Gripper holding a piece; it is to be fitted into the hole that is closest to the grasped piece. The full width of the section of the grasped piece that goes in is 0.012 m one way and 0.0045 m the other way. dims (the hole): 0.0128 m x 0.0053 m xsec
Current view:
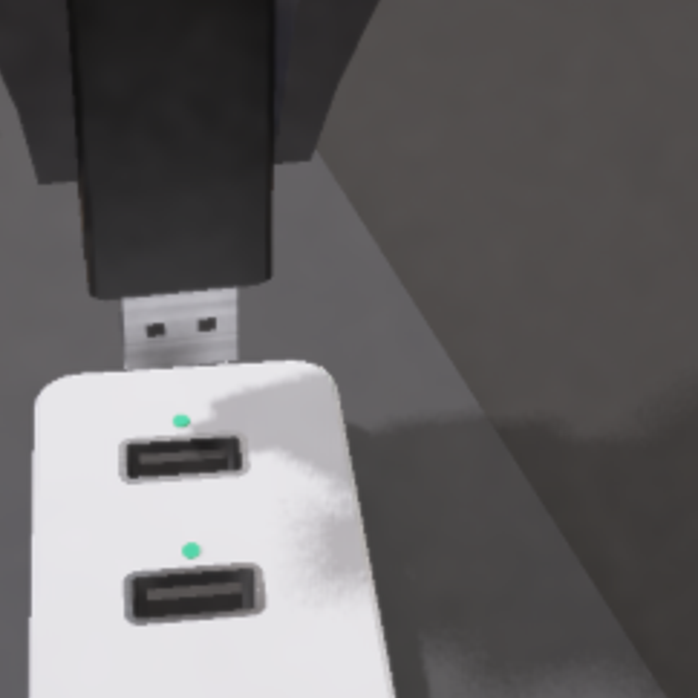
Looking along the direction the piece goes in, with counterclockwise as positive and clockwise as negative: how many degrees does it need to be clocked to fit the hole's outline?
-4°
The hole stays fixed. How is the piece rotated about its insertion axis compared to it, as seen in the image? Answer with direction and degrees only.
counterclockwise 4 degrees
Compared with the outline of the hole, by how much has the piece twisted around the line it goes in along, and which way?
Anticlockwise, 4°.
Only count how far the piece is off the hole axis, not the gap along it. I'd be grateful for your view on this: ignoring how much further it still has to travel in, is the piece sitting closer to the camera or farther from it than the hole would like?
farther
